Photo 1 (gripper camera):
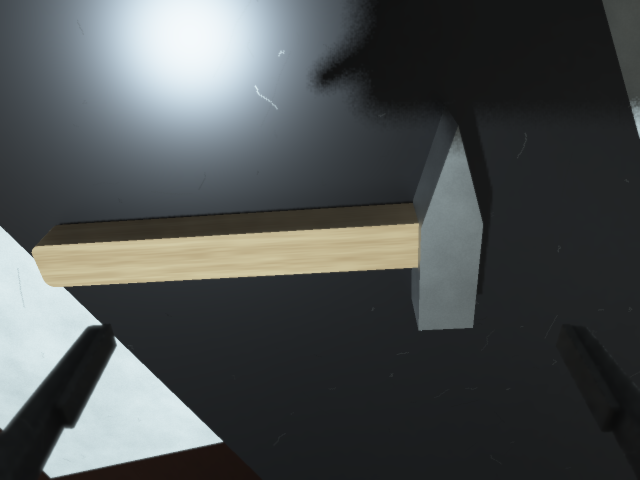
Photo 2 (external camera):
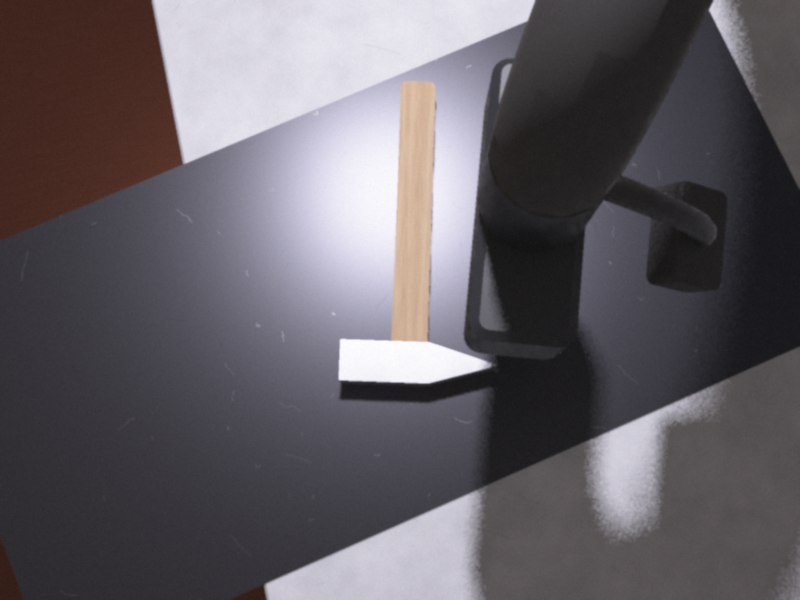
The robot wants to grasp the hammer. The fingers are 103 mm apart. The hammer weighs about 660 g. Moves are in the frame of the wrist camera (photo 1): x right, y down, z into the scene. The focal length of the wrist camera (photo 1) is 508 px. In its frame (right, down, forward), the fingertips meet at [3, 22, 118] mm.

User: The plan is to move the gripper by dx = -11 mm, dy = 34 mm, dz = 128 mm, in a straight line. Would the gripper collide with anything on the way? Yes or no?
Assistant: No
